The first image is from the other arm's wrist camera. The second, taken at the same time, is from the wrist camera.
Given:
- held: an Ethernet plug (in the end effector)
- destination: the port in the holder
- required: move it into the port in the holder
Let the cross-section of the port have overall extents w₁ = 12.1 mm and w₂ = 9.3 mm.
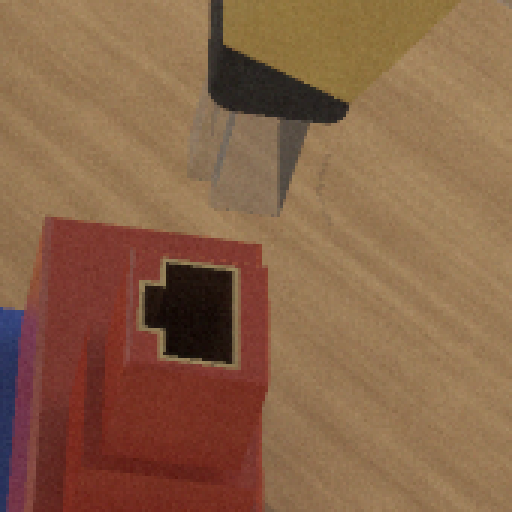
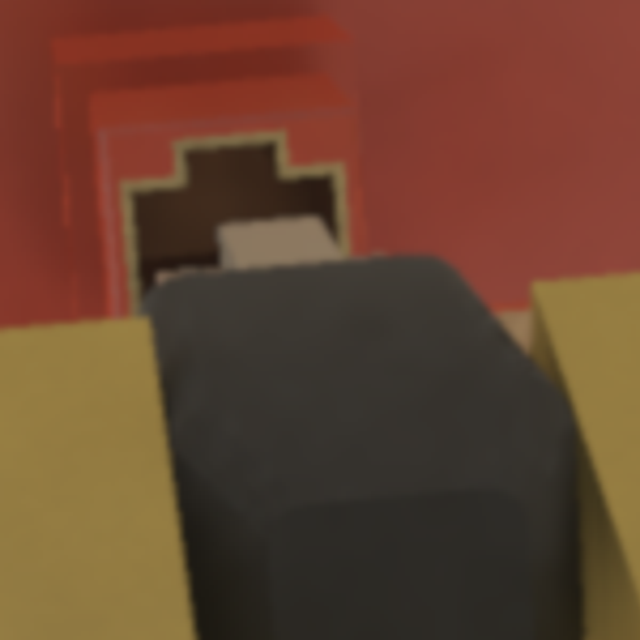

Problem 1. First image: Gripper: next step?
It's lined up and straight, so push it straight in.
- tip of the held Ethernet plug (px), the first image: (243, 168)
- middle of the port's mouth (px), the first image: (198, 313)
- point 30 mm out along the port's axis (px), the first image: (257, 118)
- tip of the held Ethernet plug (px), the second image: (275, 325)
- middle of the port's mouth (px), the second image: (237, 240)
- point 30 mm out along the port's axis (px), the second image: (290, 355)
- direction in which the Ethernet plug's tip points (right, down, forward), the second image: [-0.05, -0.19, 0.98]
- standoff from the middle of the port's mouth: 22.9 mm
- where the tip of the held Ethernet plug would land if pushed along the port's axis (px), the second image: (237, 242)
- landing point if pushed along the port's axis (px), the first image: (200, 313)
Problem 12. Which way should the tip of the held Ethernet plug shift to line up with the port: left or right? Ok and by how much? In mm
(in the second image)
0.0 mm
